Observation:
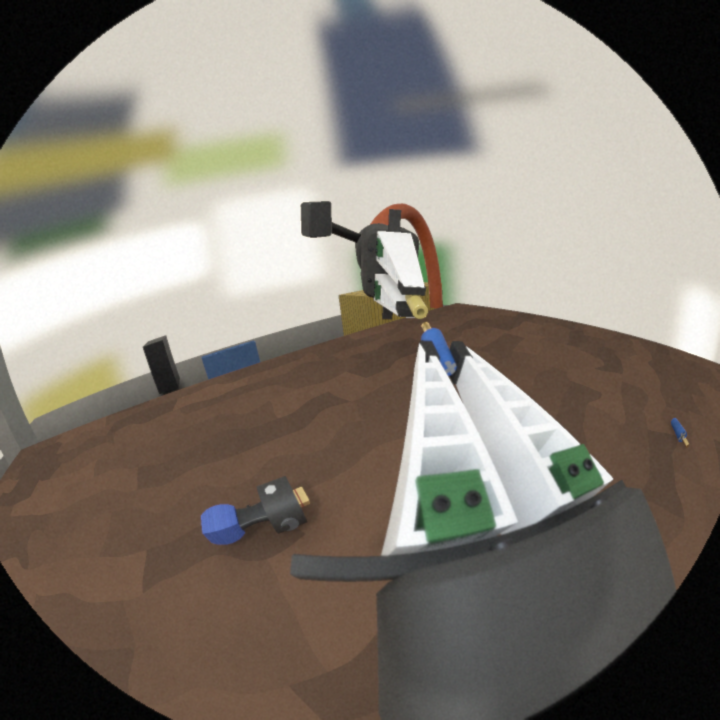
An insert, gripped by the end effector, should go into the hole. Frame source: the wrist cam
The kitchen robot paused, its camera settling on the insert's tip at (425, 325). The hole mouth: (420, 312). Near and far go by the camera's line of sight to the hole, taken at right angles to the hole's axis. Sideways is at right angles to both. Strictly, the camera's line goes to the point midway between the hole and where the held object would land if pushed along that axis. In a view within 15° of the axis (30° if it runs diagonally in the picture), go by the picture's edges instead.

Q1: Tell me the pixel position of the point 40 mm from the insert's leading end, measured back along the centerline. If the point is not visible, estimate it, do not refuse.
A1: (445, 364)
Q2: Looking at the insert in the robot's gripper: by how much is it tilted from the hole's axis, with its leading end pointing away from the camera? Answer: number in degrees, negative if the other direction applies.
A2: 0
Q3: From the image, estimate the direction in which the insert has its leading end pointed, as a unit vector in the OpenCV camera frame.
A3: [0.00, -0.57, 0.82]
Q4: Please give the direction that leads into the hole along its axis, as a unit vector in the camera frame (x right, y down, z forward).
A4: [0.00, -0.57, 0.82]
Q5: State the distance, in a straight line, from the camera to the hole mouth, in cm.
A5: 16.3 cm
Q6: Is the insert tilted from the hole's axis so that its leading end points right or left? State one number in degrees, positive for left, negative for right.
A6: 0
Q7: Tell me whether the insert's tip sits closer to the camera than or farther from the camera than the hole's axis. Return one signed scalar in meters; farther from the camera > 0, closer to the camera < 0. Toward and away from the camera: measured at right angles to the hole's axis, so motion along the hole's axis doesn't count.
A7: 0.004
